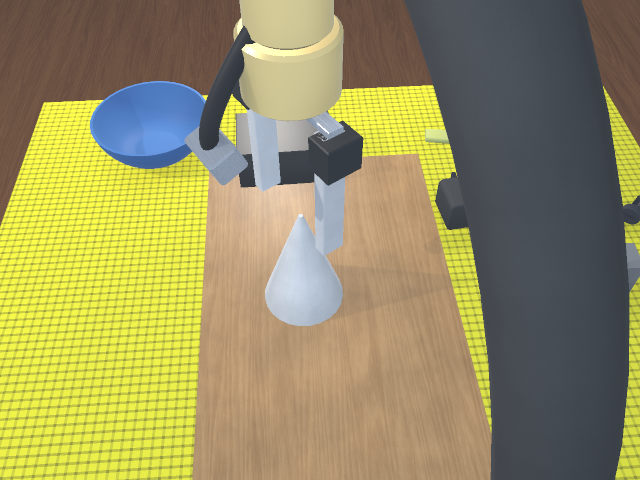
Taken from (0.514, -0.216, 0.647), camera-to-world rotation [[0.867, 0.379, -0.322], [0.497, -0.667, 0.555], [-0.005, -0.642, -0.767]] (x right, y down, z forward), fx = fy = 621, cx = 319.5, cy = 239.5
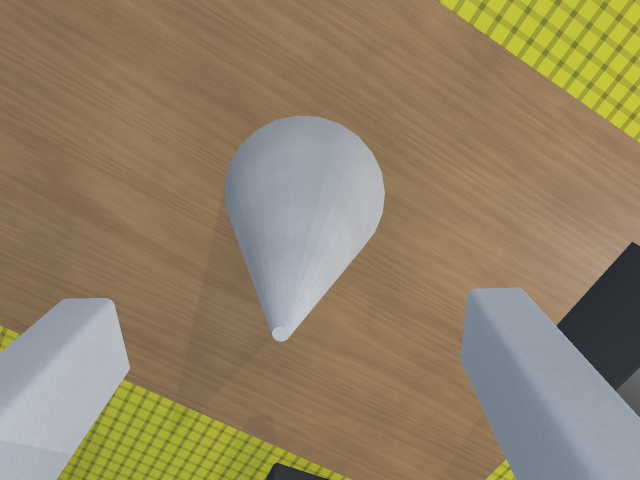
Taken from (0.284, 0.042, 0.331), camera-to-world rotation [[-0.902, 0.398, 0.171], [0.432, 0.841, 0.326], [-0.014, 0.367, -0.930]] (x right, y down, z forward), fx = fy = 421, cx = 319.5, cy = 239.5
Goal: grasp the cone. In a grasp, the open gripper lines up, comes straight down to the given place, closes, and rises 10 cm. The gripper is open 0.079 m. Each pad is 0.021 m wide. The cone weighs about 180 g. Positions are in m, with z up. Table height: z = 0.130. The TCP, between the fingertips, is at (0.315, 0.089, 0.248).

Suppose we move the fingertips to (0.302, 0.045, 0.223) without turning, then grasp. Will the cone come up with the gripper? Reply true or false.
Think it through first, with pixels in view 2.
Open fingertips: (105, 125) and (422, 113)
Their height above the table: 0.093 m
Way in: clear.
Between the pads: nothing. They close 0.027 m to the side of it.
Answer: false

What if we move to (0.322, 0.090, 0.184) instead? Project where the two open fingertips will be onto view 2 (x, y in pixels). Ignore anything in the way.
(184, 246) and (394, 240)

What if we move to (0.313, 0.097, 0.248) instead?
(151, 358) and (483, 351)
